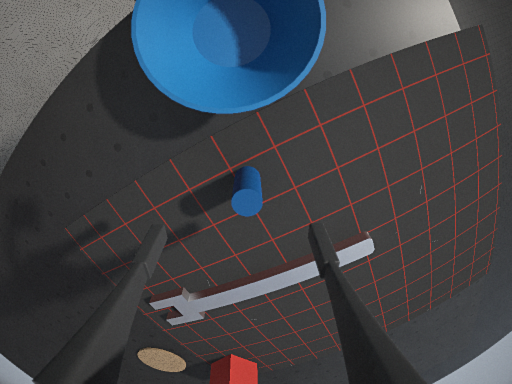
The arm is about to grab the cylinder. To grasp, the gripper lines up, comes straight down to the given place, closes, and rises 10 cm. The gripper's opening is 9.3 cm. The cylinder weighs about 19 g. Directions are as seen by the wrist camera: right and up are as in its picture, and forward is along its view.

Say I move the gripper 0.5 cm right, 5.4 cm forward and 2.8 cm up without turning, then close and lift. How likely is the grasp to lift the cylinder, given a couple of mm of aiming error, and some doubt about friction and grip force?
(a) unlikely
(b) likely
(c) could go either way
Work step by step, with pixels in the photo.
Open fingertips: (192, 190) and (301, 188)
Their height above the table: 2.5 cm
Way in: clear.
The fingers overlap it by 2.3 cm from their tips.
Width at the pads: 2.3 cm
Once gripped, the pads press on it head-on.
Weight: about 19 g
Center of mass: (247, 189), 0.0 cm horizontally from the middle of where it's gripped
The pads can hold that.
Answer: b

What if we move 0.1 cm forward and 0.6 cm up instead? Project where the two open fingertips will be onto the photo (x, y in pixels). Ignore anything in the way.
(166, 222) and (308, 221)
